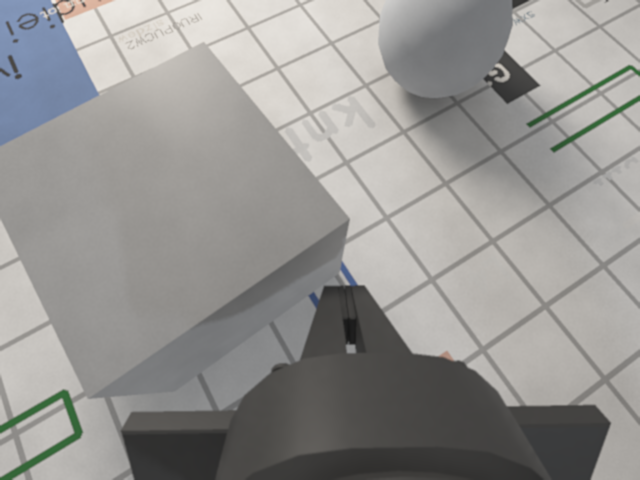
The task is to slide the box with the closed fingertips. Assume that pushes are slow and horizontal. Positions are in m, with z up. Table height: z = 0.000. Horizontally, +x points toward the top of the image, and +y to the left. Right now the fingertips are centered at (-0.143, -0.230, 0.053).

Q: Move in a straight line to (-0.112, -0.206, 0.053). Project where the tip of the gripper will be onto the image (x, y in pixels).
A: (283, 222)

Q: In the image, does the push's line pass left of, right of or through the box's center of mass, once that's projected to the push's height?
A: Right of it

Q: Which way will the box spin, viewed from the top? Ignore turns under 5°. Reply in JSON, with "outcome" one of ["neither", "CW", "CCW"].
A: {"outcome": "CCW"}

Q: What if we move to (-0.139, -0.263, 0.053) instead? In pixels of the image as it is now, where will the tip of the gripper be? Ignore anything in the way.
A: (429, 288)

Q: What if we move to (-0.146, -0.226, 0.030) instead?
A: (331, 315)
